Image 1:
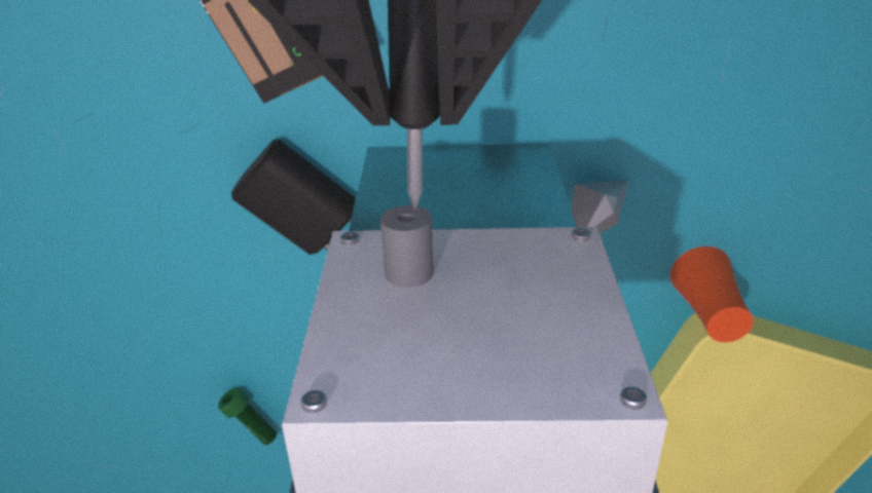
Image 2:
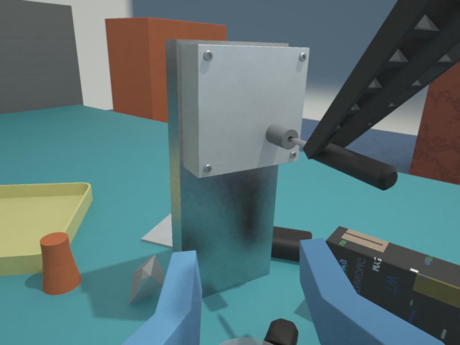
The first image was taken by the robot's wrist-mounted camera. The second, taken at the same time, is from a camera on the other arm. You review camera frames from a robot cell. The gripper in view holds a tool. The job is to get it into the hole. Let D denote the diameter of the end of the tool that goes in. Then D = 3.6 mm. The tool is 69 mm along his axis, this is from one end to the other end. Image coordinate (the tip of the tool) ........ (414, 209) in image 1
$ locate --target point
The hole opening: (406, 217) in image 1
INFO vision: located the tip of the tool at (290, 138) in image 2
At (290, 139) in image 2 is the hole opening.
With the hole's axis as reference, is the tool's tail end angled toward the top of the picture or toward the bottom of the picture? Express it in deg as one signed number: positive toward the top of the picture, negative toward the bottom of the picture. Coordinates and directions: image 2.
-1

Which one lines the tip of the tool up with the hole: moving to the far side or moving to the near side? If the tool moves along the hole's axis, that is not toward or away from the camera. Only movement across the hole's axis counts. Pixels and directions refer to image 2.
Far side

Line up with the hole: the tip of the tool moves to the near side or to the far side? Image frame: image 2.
Far side

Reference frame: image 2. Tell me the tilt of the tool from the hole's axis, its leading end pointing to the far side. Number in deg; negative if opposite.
2

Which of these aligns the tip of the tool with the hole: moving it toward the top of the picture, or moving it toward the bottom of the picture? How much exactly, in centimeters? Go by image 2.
Down, 0.05 cm
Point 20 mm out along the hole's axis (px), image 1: (401, 142)
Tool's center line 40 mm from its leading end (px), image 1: (414, 44)
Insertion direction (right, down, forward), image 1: [0.02, 0.84, 0.54]
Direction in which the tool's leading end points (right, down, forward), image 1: [-0.02, 0.85, 0.53]
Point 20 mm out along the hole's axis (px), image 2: (313, 148)
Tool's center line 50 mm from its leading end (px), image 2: (355, 165)
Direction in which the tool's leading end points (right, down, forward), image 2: [-0.46, -0.33, 0.83]
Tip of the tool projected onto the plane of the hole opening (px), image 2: (287, 137)
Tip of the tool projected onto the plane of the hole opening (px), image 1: (415, 220)
